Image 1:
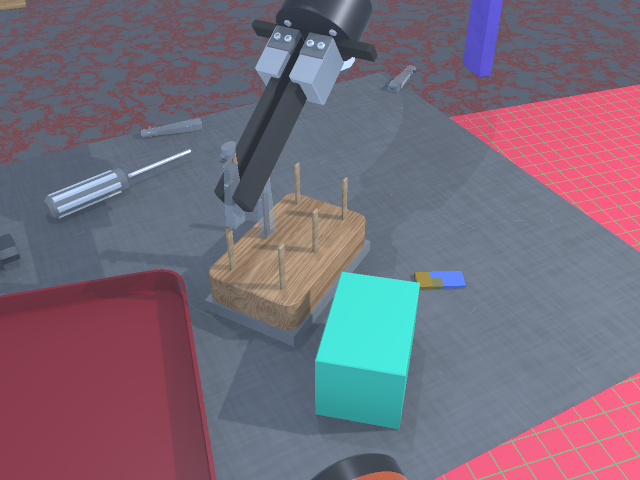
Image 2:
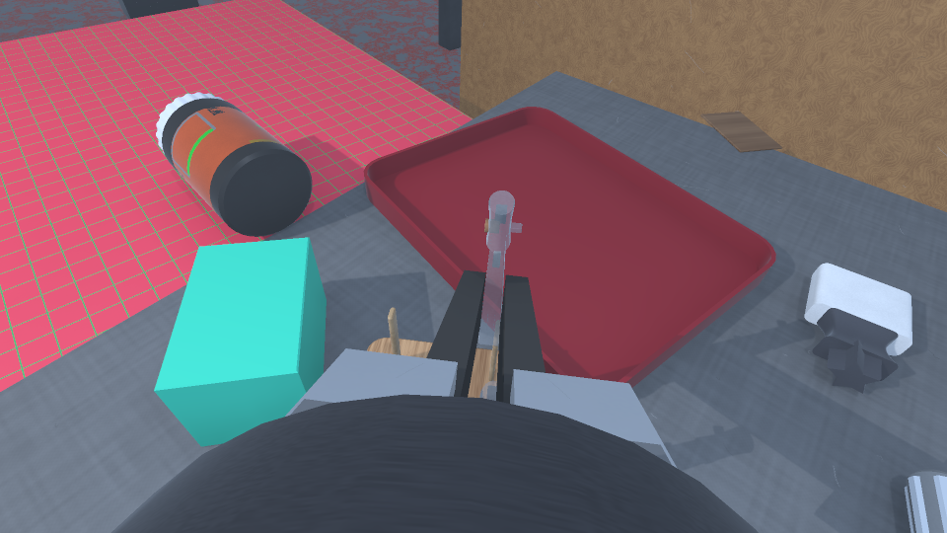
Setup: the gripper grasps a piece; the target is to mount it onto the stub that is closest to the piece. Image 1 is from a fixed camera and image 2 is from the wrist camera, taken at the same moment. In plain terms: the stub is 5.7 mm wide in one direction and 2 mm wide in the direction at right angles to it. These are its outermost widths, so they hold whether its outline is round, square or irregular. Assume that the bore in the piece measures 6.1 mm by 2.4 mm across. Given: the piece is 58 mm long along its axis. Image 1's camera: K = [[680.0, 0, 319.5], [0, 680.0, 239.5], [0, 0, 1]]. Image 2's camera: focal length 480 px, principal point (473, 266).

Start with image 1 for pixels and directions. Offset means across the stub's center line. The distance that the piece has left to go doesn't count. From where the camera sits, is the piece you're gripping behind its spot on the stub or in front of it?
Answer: Behind
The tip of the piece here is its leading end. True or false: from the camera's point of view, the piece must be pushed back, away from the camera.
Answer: False
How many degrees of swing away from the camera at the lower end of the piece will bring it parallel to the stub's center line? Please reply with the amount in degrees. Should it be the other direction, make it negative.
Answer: -1.0
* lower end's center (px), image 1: (235, 223)
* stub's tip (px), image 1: (228, 226)
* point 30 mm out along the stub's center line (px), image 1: (224, 188)
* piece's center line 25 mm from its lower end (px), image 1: (232, 191)
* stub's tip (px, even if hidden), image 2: (498, 325)
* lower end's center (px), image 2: (489, 333)
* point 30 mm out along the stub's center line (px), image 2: (505, 268)
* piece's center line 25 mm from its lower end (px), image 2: (494, 285)
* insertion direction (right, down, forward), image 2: [-0.04, 0.70, 0.72]
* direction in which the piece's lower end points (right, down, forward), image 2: [-0.03, 0.71, 0.71]
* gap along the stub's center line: 1 mm
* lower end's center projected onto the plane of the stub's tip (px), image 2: (489, 334)
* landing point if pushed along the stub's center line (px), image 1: (236, 224)
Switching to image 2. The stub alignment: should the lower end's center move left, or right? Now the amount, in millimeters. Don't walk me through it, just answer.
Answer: right, 3 mm
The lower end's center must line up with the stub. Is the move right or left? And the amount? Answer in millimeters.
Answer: right, 3 mm
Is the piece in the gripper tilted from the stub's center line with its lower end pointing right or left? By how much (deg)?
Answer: right, 0.8°
